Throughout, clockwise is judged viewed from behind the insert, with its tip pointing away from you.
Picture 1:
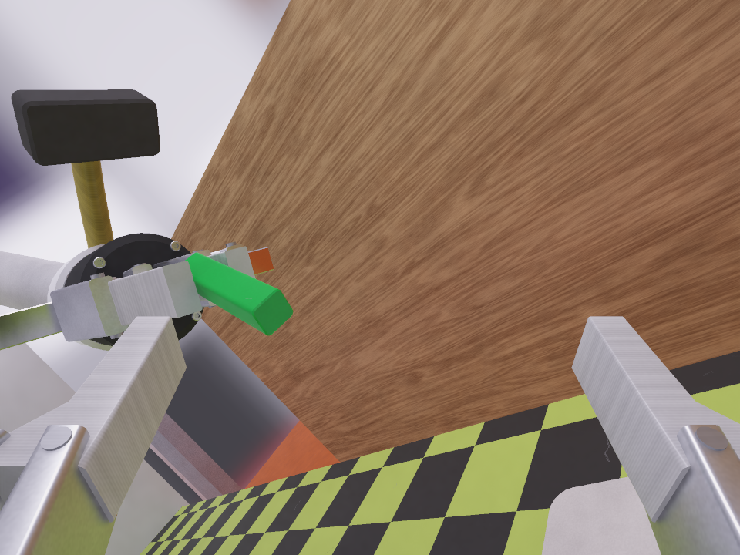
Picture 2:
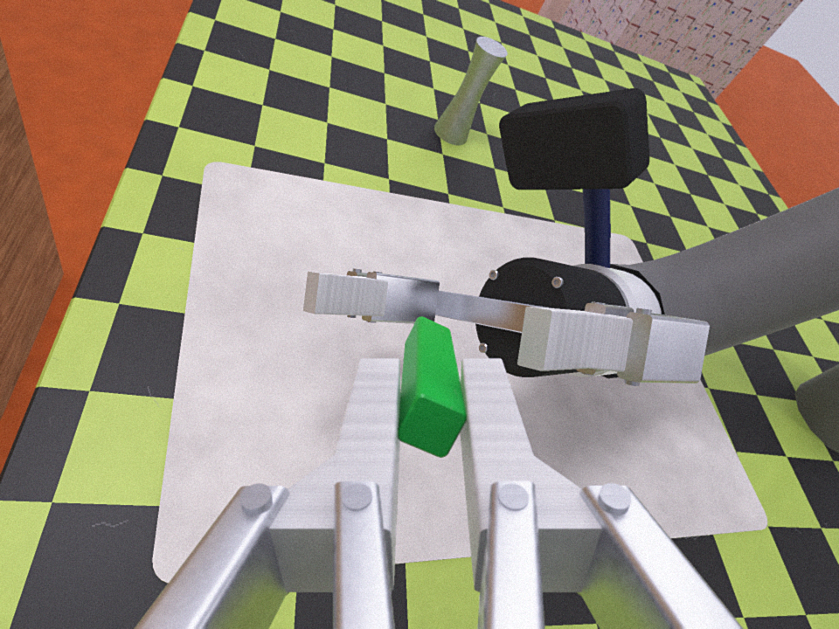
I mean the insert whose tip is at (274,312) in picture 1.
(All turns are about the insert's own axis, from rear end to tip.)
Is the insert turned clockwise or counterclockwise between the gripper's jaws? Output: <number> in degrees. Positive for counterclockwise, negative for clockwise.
-25.2

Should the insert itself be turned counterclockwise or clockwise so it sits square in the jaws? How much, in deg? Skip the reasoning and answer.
Counterclockwise, 25.2 degrees

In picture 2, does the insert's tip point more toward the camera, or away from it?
Away
